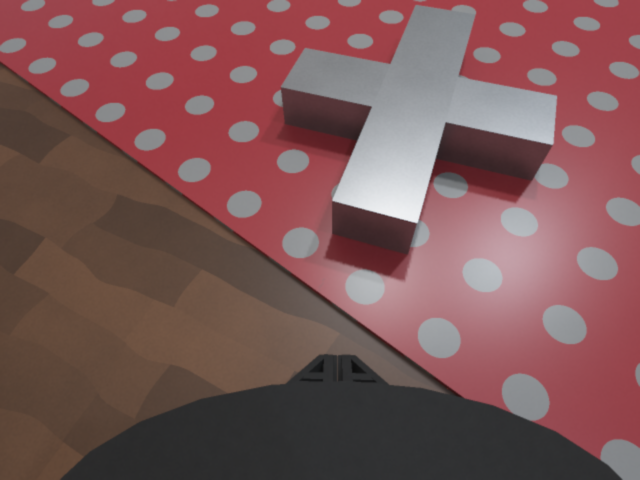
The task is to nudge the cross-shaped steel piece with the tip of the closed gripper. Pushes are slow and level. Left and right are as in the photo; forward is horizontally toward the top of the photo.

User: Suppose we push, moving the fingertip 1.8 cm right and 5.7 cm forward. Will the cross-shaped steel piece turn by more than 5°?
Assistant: No.
